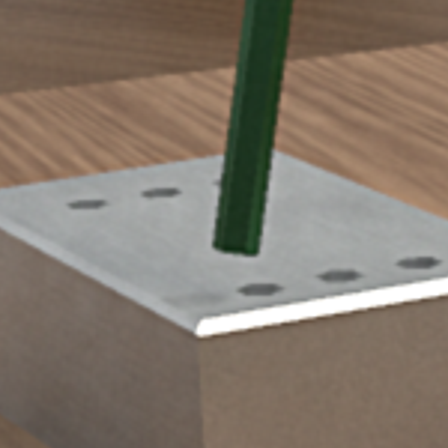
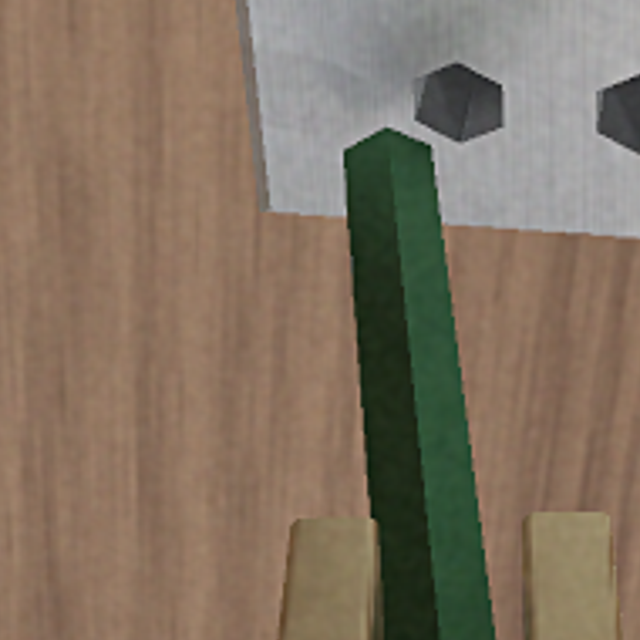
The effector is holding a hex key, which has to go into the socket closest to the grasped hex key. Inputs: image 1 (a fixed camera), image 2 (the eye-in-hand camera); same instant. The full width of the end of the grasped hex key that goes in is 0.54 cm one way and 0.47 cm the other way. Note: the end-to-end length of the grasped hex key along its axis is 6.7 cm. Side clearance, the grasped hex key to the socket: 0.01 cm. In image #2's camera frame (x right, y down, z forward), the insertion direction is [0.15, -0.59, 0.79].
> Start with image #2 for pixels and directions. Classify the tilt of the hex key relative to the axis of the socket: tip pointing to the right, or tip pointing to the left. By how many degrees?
left, 12 deg
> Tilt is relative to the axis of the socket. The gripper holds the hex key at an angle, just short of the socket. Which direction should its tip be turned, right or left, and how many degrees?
Right, 12 degrees
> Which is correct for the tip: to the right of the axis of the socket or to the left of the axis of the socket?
left
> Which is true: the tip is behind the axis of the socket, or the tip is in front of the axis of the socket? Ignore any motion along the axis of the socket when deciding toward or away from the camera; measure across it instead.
behind
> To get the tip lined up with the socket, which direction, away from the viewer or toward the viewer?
toward
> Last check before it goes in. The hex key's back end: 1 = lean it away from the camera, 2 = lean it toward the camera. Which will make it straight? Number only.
1
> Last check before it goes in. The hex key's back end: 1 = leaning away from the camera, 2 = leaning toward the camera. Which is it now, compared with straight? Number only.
2
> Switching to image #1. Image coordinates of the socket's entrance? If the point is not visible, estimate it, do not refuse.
(260, 289)
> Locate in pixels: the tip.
(235, 253)
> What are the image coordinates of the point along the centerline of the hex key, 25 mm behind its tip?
(265, 30)
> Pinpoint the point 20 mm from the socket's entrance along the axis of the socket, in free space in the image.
(250, 114)
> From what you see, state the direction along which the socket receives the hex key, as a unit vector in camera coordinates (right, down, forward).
[0.06, 0.98, 0.17]
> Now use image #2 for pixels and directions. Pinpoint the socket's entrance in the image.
(458, 103)
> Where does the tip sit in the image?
(387, 164)
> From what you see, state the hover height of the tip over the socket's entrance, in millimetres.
4.8 mm
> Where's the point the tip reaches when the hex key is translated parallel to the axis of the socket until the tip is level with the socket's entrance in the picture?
(402, 109)
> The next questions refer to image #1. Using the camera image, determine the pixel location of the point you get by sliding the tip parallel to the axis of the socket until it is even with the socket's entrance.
(237, 295)
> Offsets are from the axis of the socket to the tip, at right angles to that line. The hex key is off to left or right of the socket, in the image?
Left
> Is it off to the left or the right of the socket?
left
